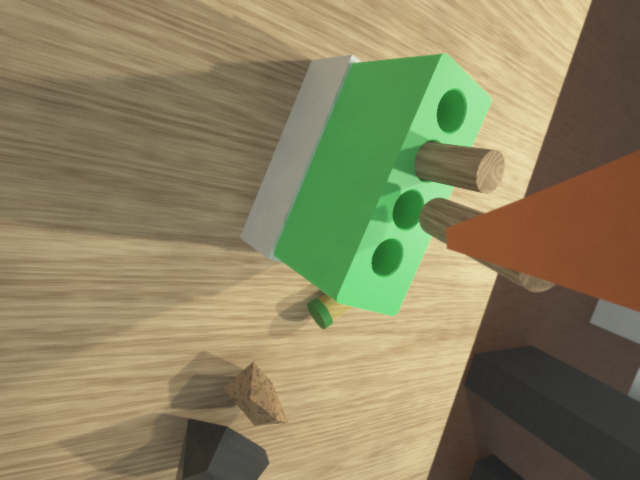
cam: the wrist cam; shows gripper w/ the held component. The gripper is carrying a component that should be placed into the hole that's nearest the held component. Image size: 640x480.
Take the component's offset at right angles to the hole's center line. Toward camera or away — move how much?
4.7 mm toward the camera.
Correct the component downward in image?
Yes
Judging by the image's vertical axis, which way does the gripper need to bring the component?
Down
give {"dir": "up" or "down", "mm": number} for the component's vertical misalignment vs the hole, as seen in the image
{"dir": "up", "mm": 1.1}
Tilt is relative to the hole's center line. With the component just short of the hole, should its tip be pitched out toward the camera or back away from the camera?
Out toward the camera
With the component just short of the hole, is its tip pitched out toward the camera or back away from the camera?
Back away from the camera
